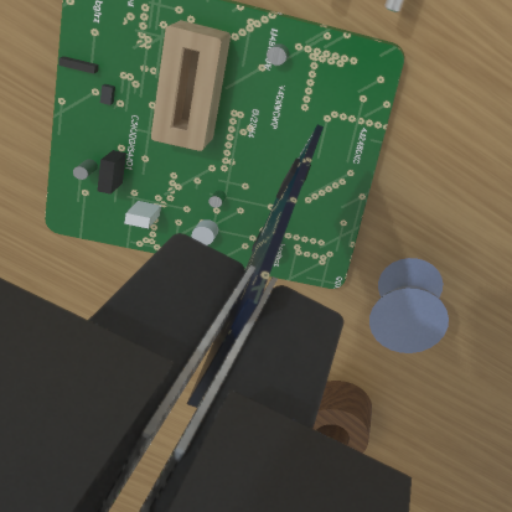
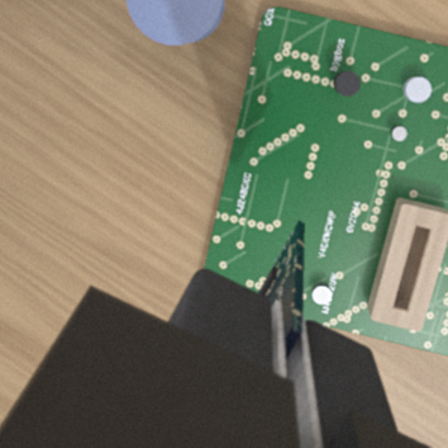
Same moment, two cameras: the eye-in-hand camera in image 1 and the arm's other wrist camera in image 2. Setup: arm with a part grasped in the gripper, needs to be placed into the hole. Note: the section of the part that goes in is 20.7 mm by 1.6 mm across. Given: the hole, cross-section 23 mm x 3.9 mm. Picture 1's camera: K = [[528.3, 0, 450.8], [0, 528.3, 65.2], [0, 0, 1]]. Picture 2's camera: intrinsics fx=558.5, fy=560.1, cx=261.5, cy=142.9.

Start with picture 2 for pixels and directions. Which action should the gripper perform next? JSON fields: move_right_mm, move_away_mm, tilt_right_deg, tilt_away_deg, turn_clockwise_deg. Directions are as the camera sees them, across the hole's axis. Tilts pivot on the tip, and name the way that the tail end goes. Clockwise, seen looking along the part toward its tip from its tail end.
{"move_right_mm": 30.2, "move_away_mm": 19.4, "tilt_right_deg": 1, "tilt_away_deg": 2, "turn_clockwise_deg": -15}
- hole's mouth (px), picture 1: x=185, y=90
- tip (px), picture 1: x=300, y=159
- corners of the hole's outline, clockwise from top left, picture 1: x=183, y=48, x=198, y=52, x=186, y=130, x=171, y=127
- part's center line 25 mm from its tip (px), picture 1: x=275, y=222
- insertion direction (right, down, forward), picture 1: [-0.04, -0.29, 0.96]
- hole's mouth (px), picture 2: x=411, y=268
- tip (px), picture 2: x=280, y=259
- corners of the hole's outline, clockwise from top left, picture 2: x=416, y=226, x=430, y=229, x=407, y=310, x=393, y=307
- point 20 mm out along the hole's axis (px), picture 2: x=430, y=299
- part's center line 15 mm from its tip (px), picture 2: x=276, y=283
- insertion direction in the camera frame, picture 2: [0.05, -0.13, 0.99]
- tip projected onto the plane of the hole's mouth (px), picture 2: x=281, y=233
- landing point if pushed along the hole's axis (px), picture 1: x=318, y=125
